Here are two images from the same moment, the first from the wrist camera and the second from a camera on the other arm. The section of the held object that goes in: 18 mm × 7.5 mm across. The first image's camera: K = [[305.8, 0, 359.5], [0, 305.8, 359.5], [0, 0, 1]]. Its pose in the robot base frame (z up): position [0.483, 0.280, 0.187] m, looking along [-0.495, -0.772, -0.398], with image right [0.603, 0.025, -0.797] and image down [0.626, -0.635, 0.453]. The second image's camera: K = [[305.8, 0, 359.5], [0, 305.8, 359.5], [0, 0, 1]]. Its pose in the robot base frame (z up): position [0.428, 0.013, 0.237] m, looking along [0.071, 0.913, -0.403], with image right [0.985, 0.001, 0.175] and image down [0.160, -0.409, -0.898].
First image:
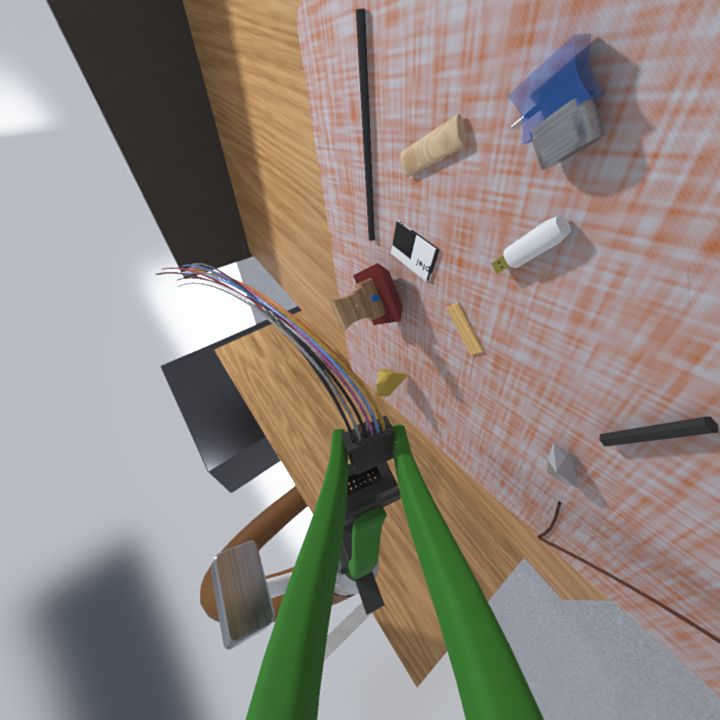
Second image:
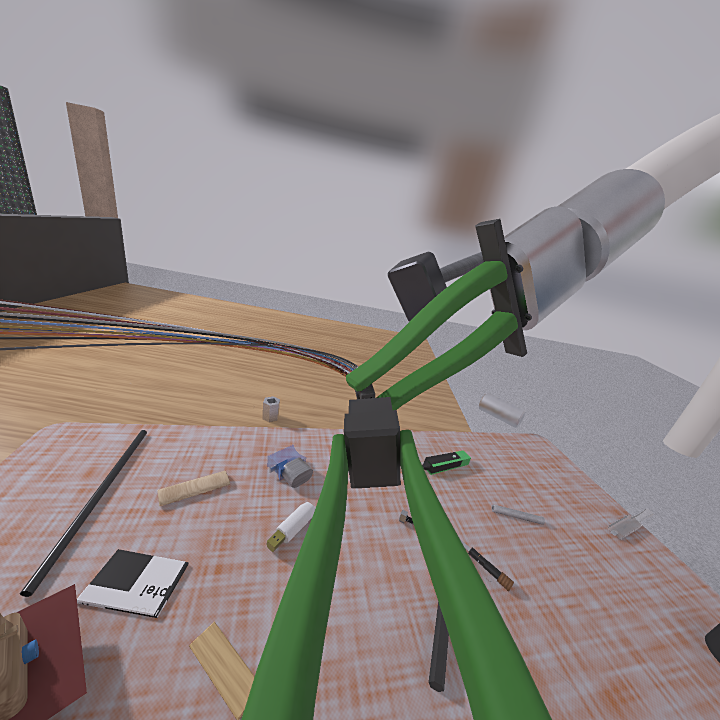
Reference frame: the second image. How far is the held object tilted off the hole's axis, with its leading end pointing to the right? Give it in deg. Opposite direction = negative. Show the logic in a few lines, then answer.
Leading end at (369, 408)
10 mm back along its center line: (366, 397)
If it were straight, that would be at (368, 397)
The difference has a component of 2.2 px to the left
At about 1.78 px/mm, that's 2.2 / 1.78 = 1.2 mm
Its back end leans asin(1.2 / 10) = 7° that way, so its leading end points to the right
So: 7
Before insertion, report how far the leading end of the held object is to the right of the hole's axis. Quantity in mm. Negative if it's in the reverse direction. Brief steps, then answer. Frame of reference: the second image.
Leading end at (369, 408), hole at (371, 423)
Gap along the axis ≈ 19.2 mm
Pushed straight in, it lands at (371, 433)
Its miss has a component of 1.0 px to the left
Scale that way ≈ 2.12 px/mm
Offset = 1.0 / 2.12 = 0.5 mm
So: -0.5
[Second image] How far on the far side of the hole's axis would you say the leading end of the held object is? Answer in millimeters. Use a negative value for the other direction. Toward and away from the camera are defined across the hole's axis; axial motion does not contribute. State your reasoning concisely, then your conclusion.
The second image: leading end at (369, 408), hole at (371, 423)
The first image: leading end at (372, 459), hole at (362, 479)
Let g be the gap along the axis, d the offset away from the second image's camera, and s the offset to the right in the second image
s ≈ -0.5 mm
In the second image it looks 8.0 mm out along the axis: 0.65 g - 0.76 d = 8.0
In the first image it looks 5.6 mm across the axis (right is positive): 0.97 d + 0.24 s = 5.6
Solving: g = 19.2 mm, d = 5.9 mm
So: 5.9
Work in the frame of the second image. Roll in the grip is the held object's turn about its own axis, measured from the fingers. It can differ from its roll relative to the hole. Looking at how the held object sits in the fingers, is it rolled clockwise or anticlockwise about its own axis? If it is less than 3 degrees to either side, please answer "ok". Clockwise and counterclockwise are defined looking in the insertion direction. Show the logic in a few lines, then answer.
Across its leading end, its midline runs from (362, 409) to (376, 407)
Square in the fingers, that would run from (362, 411) to (375, 405)
So it's rolled about 20° anticlockwise
So: Anticlockwise
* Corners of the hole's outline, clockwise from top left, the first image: (341, 479), (376, 464), (383, 479), (347, 495)
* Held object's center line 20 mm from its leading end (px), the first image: (367, 434)
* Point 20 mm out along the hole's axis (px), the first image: (359, 465)
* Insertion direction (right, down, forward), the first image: [0.06, 0.62, 0.79]
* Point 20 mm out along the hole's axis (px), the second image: (369, 398)
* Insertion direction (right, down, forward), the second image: [0.01, 0.48, -0.88]
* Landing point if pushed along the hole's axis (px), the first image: (372, 473)
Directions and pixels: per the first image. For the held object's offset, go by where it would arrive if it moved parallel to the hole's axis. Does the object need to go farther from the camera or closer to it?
Closer to the camera, by 2.2 mm.
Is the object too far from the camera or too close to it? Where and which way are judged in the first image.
Too far from the camera, by 2.2 mm.
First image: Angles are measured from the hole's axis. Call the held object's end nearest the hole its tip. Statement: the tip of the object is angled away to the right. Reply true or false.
true
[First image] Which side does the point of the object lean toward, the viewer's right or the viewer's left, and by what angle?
The viewer's right, 2°
